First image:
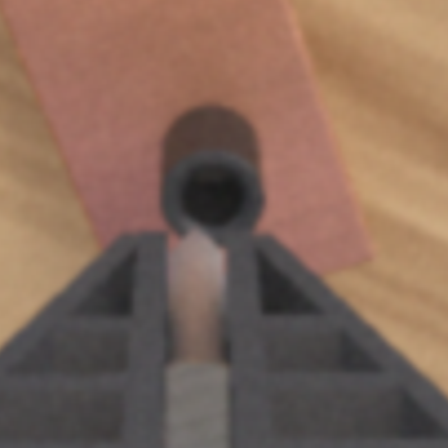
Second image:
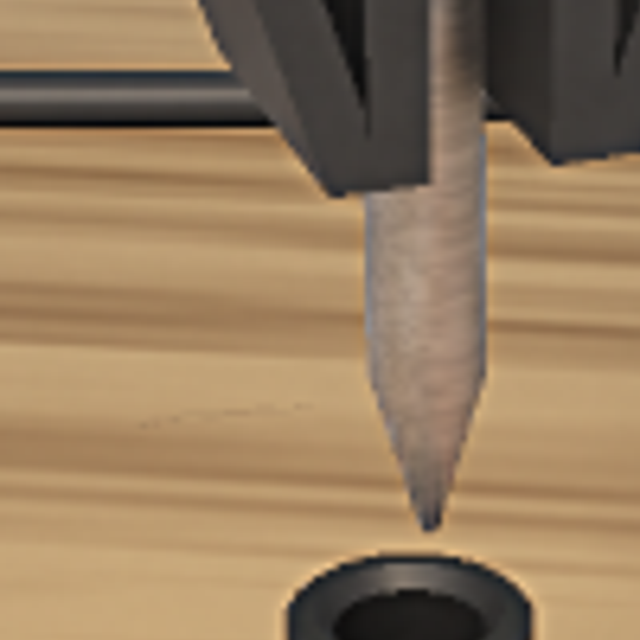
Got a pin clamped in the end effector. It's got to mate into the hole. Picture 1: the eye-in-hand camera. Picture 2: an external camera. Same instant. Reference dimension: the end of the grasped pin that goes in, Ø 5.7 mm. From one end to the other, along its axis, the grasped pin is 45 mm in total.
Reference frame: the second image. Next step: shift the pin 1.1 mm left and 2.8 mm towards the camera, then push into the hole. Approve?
Yes. It's already straight, so go ahead.

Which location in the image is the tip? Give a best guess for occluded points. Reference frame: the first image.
(196, 230)

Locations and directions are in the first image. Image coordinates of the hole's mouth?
(212, 201)

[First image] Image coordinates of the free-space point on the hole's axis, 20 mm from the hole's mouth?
(214, 274)

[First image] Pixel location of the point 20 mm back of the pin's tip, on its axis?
(196, 306)

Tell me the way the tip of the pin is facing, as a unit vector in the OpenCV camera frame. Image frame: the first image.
[0.00, -0.43, 0.90]

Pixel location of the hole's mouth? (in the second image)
(409, 610)

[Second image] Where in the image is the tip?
(429, 528)

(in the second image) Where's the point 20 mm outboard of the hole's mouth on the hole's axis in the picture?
(401, 230)

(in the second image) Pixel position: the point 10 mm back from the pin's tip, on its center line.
(426, 342)

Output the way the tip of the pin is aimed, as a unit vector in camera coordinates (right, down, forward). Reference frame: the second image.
[0.00, 0.84, 0.54]

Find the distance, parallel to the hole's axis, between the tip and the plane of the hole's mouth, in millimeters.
2.9 mm

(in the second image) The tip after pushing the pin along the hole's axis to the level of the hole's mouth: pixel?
(430, 581)

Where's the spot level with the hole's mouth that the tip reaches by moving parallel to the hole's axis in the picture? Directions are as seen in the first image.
(196, 220)
